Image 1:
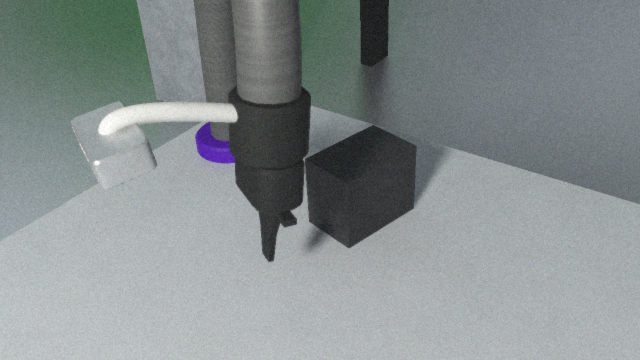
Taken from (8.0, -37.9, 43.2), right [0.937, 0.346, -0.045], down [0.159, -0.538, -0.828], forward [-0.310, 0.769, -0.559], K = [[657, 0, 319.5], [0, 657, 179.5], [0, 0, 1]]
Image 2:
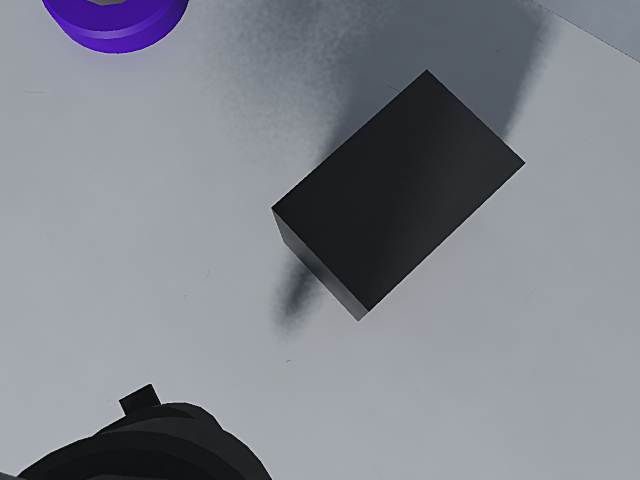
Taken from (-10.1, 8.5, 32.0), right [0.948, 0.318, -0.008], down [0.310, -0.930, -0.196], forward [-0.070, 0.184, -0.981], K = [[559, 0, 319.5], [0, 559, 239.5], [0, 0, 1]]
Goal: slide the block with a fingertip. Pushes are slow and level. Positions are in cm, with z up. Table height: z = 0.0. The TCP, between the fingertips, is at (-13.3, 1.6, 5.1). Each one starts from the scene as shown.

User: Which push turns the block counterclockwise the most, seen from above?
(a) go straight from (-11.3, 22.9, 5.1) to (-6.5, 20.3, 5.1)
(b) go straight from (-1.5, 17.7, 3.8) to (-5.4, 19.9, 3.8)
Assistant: (b)
